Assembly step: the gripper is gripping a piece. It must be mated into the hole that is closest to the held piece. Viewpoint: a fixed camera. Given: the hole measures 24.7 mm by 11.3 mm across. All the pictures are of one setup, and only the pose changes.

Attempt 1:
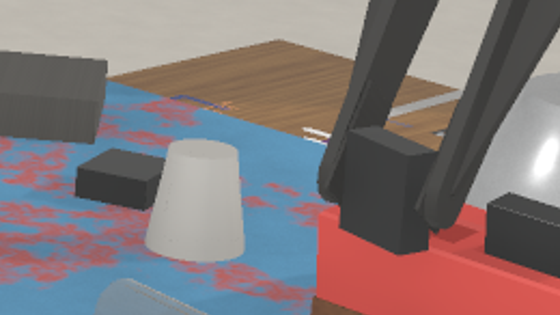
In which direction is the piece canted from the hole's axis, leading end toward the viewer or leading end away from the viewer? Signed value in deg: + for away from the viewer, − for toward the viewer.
-5
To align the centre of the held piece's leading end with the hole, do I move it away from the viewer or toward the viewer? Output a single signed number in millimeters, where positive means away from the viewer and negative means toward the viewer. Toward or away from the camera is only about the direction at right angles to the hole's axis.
14.4

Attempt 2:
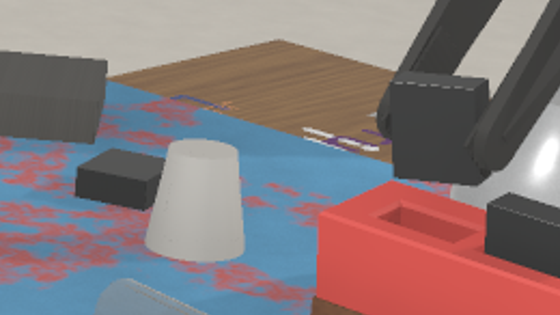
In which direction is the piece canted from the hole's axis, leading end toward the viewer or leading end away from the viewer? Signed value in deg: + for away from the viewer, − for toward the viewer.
-3
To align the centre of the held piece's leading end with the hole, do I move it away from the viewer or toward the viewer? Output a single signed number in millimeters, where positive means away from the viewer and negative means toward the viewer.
-4.9

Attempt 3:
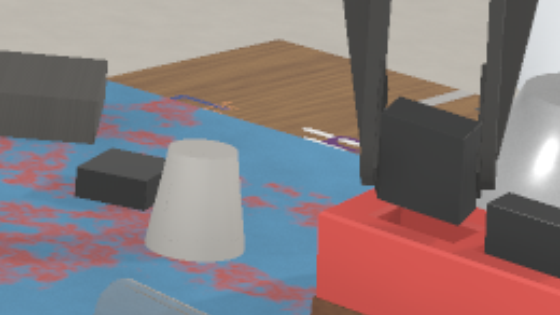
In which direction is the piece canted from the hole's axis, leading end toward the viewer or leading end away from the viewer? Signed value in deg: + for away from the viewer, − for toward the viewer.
11
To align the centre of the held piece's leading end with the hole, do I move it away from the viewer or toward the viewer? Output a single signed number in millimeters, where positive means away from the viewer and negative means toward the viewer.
0.6

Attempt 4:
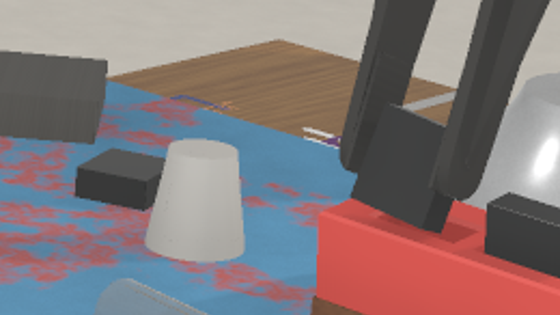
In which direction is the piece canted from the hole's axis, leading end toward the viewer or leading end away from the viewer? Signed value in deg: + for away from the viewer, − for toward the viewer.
-18
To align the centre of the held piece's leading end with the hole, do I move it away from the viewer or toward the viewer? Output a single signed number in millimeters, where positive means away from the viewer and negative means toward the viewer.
4.6

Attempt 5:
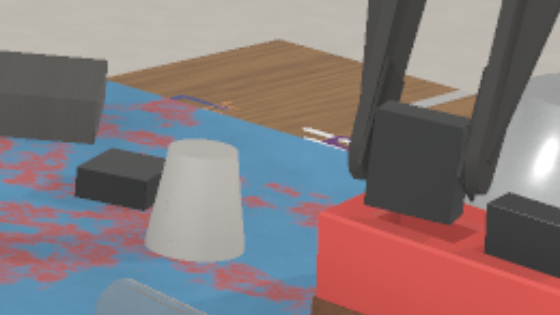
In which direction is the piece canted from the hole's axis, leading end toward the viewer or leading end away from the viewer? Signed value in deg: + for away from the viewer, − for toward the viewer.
-4
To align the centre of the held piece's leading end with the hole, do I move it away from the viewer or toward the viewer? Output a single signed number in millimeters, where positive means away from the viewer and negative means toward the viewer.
1.3

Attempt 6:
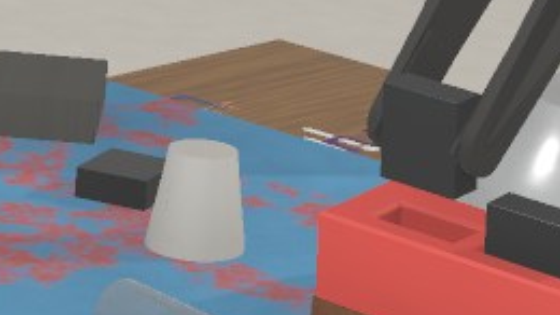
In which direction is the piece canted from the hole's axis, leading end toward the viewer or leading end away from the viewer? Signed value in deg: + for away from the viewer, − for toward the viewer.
0
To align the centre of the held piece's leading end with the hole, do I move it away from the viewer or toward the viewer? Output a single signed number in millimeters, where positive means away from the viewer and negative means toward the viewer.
0.0

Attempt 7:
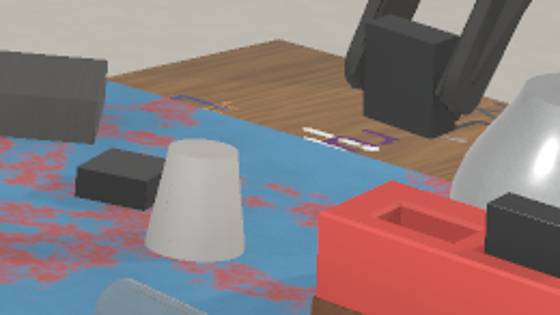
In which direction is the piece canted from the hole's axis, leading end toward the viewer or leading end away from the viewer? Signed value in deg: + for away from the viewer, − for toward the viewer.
0
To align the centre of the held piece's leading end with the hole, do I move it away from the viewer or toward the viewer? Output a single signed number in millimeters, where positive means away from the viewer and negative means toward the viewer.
-14.8

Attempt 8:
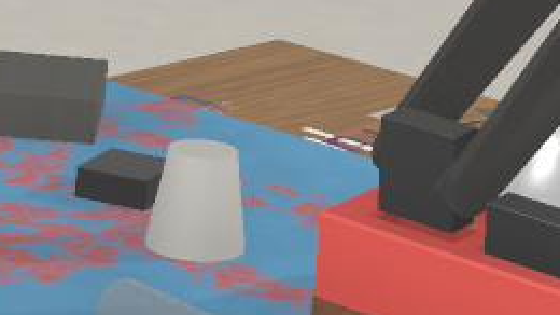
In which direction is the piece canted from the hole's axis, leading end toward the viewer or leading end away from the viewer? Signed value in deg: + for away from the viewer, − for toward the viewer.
0
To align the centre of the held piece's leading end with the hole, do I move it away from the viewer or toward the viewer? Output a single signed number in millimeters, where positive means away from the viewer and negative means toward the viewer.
0.4
